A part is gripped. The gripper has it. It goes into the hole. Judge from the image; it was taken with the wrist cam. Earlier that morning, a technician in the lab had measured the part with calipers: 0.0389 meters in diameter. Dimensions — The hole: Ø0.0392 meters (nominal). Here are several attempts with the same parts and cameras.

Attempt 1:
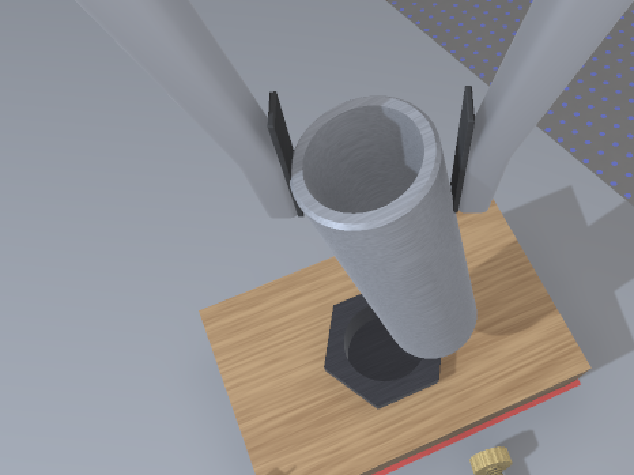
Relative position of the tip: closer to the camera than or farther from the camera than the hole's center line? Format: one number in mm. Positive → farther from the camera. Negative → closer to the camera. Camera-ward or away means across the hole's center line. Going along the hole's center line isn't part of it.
4.7
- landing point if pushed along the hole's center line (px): x=429, y=333

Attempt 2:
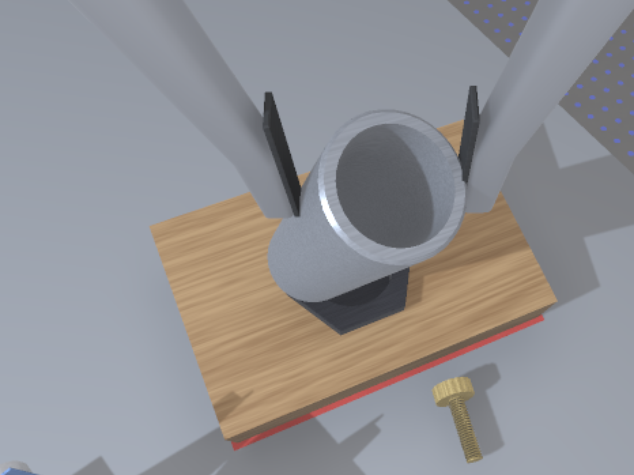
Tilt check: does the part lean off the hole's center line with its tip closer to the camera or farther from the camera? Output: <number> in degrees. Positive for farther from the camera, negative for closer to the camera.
13
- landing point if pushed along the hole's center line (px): x=313, y=264
